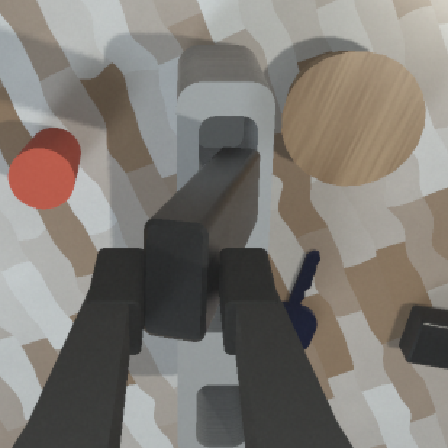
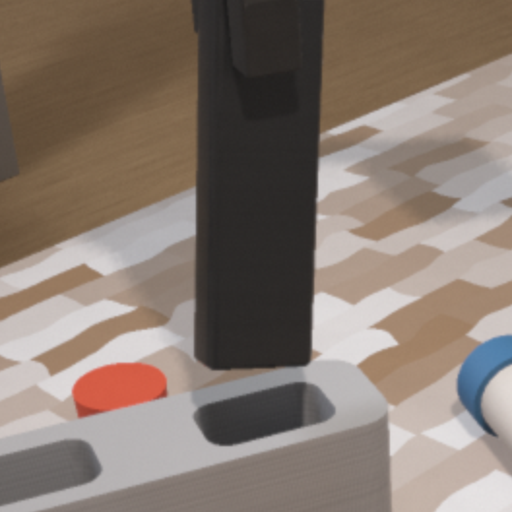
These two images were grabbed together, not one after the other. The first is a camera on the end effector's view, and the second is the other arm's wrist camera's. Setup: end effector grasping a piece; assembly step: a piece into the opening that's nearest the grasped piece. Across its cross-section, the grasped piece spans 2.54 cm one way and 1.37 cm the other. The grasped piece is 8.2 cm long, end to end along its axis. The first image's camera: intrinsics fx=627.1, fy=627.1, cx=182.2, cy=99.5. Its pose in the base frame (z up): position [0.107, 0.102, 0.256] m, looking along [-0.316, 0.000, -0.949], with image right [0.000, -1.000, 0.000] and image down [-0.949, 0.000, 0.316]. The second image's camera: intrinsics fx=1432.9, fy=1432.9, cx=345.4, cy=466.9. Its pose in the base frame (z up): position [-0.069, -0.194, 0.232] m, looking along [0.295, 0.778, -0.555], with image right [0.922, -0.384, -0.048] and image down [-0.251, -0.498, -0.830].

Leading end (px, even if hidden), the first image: (238, 185)
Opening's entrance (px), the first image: (227, 159)
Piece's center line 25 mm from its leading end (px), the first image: (224, 206)
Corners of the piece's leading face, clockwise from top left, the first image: (222, 149), (257, 151), (254, 221), (219, 218)
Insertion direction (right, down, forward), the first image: [0.00, -0.32, 0.95]
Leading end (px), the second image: (252, 363)
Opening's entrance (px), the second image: (264, 413)
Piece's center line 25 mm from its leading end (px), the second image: (255, 255)
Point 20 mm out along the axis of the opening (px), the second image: (257, 339)
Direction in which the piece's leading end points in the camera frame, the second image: [-0.04, 0.96, 0.27]
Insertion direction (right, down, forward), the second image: [0.05, 0.83, 0.56]
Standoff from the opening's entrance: 0.016 m
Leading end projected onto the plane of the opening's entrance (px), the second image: (258, 420)
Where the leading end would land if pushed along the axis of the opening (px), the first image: (234, 165)
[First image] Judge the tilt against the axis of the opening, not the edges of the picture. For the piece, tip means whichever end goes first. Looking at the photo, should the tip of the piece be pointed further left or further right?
It should be pointed further left.
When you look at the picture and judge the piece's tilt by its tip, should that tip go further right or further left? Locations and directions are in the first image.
The tip should go further left.
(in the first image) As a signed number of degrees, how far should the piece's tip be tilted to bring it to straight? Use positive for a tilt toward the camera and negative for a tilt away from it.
+14°
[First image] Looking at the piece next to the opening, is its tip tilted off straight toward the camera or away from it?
Its tip is tilted off away from the camera.
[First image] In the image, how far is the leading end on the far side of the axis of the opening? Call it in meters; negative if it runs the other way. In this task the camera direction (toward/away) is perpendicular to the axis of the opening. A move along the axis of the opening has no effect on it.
0.003
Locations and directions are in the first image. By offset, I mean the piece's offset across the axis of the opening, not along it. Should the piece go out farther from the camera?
No
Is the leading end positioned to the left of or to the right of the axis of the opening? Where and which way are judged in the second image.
Left
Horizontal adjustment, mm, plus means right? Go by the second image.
2 mm
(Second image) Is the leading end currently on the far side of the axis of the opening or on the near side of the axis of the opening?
Near side
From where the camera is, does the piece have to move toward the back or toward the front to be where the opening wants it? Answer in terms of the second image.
back
